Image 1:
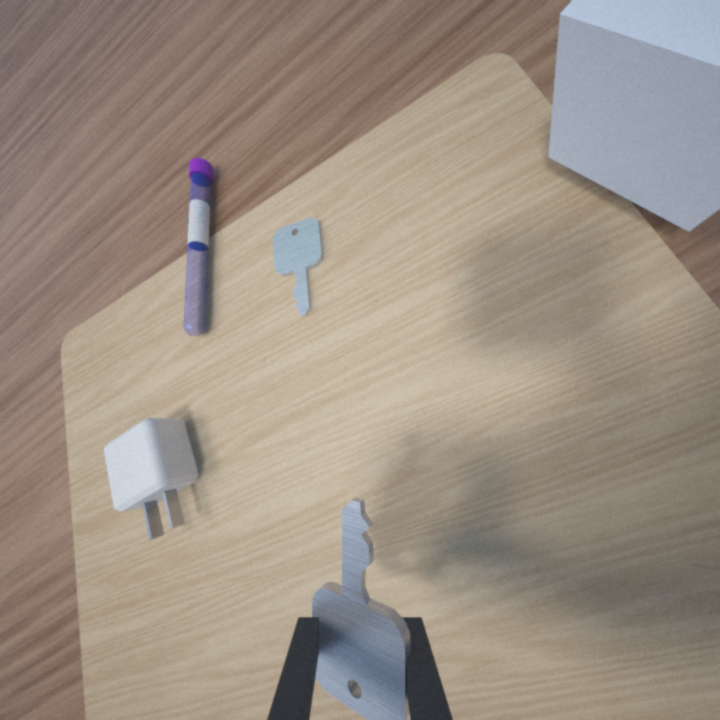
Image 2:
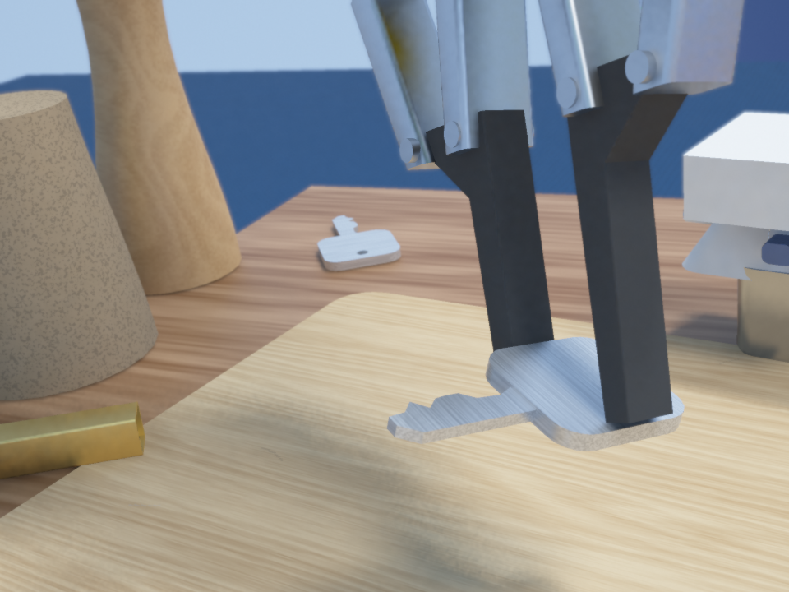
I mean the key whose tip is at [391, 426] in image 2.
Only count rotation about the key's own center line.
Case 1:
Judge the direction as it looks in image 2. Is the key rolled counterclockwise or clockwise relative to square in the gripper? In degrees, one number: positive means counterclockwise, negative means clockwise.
-32
